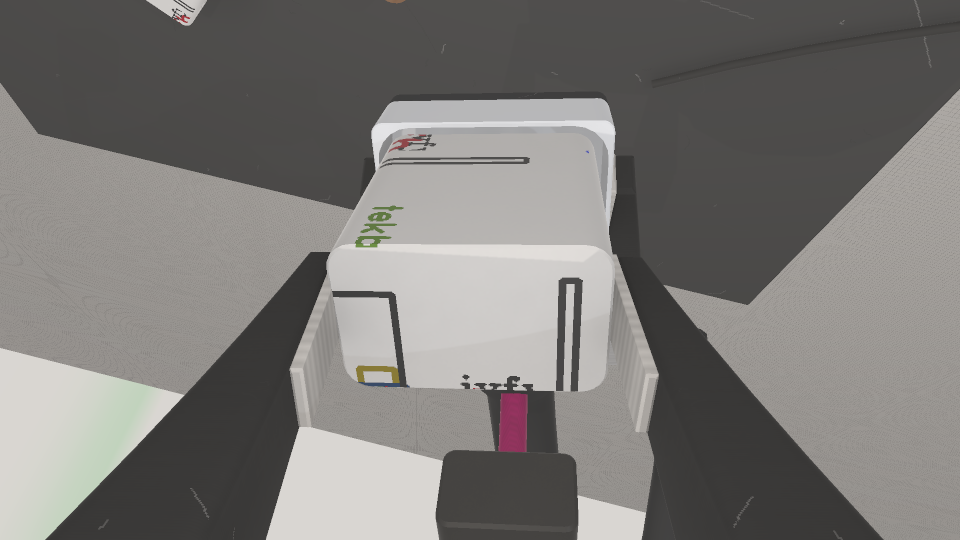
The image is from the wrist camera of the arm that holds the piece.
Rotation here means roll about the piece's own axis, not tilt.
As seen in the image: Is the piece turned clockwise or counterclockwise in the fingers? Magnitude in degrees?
Counterclockwise, 3 degrees
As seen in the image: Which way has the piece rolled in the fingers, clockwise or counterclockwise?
Counterclockwise
